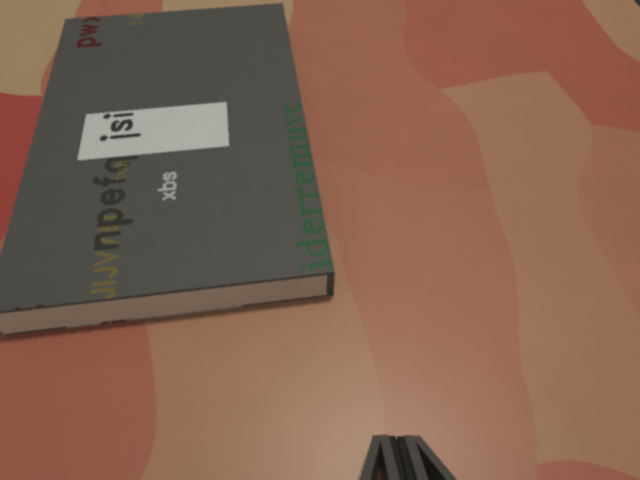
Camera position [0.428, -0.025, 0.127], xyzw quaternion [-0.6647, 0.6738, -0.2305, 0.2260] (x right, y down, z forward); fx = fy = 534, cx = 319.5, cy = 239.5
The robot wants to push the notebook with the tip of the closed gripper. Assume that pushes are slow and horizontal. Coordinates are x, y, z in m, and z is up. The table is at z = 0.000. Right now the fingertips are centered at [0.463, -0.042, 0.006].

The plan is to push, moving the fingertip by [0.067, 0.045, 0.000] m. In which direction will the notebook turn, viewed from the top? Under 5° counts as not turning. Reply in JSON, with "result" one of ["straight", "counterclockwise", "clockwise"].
{"result": "straight"}
